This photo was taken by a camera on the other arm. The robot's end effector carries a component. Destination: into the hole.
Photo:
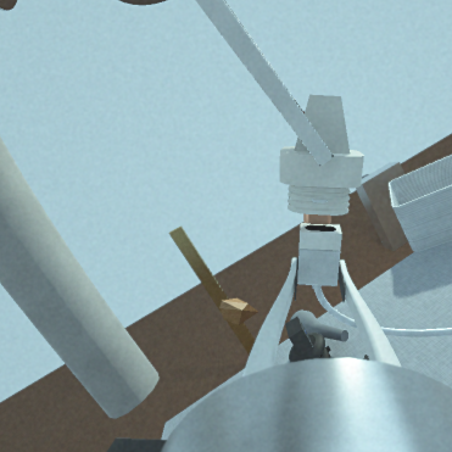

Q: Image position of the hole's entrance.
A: [320, 228]
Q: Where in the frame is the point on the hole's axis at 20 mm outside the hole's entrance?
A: [322, 197]
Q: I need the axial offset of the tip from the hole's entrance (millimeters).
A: 2.4 mm
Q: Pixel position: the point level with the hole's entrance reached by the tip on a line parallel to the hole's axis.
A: [316, 225]
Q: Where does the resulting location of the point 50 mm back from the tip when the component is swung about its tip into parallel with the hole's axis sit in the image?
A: [322, 142]
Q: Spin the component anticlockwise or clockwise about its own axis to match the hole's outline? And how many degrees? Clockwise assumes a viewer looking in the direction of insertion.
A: 0°
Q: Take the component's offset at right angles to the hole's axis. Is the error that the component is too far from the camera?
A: Yes
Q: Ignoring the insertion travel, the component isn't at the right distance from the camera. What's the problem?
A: It's too far from the camera.
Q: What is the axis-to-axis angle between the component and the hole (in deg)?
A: 0°
